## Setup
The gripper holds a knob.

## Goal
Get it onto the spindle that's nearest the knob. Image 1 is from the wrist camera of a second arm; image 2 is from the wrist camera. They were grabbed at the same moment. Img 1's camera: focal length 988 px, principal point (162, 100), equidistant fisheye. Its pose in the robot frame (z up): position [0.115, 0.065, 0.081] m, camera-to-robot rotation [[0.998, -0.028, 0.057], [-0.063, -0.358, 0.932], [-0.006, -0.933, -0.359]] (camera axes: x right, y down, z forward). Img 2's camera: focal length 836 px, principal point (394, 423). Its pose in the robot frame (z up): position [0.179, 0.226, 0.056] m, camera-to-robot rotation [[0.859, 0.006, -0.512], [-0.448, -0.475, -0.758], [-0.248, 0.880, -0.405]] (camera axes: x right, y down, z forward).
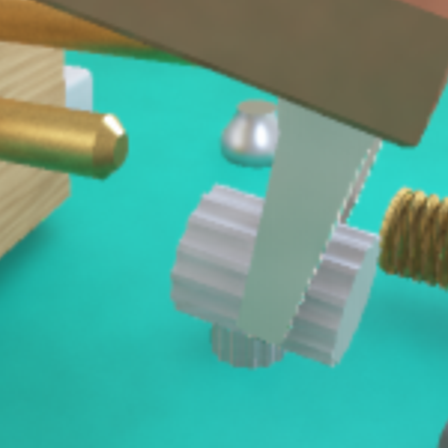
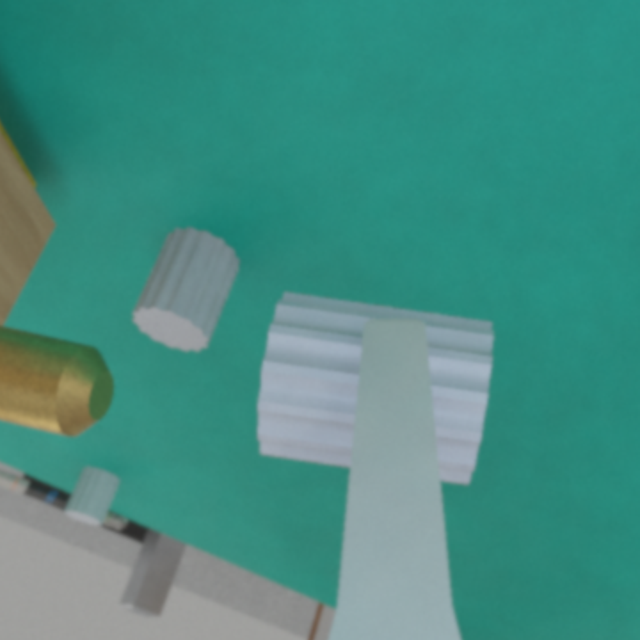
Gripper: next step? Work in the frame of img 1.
Tilt the knob's tail end 8 degrees up in the image, pivoting on its leading end. Move the knob 0.010 m up in the image and 0.001 m away from the camera. Then push it straight on.
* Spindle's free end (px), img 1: (121, 149)
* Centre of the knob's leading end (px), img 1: (200, 247)
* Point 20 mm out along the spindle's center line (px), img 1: (270, 175)
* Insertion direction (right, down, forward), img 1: [-0.92, -0.14, 0.37]
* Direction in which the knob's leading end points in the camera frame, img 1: [-0.89, -0.26, 0.38]
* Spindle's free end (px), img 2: (101, 395)
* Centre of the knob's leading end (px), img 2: (275, 374)
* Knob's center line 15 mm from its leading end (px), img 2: (424, 395)
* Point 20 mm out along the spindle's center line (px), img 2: (311, 444)
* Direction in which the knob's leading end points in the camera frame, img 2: [-0.99, -0.14, 0.01]
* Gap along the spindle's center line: 0.013 m
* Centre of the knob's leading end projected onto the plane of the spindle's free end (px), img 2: (152, 346)
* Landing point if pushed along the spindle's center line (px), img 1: (104, 228)
